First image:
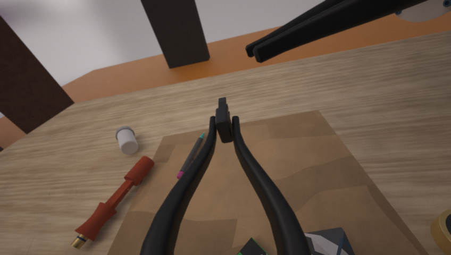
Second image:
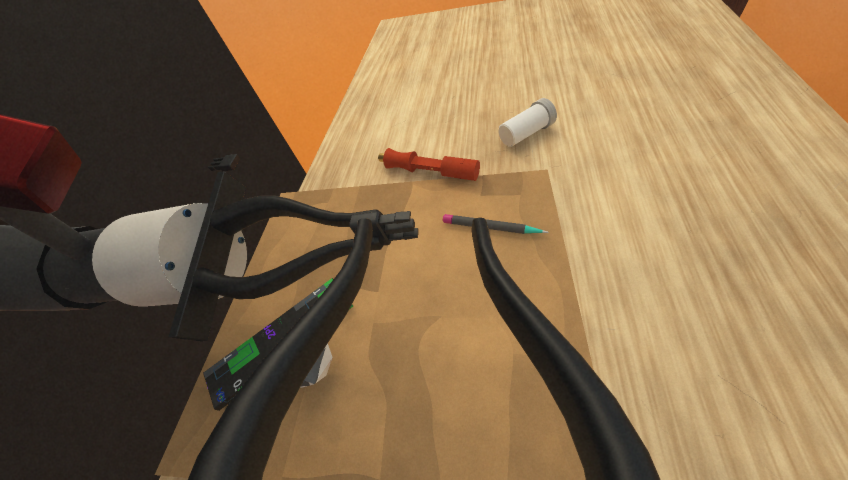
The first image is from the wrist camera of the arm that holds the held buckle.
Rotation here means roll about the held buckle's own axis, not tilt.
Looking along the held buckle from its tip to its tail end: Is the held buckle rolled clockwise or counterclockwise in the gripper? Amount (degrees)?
12.9 deg clockwise
